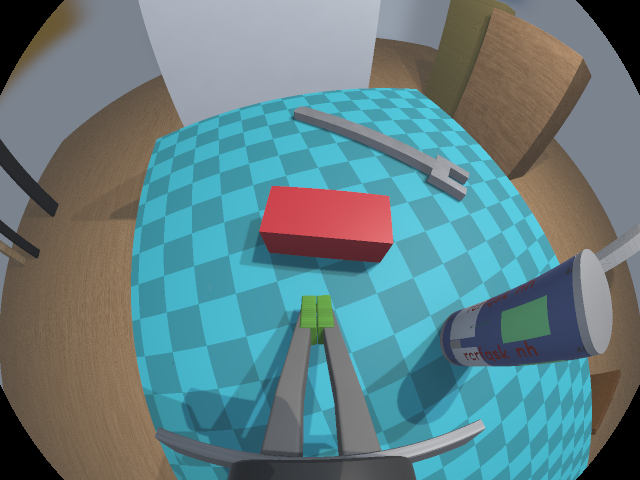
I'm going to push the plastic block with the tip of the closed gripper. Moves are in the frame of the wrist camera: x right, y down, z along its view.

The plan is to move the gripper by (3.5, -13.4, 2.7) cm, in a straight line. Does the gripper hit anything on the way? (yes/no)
yes
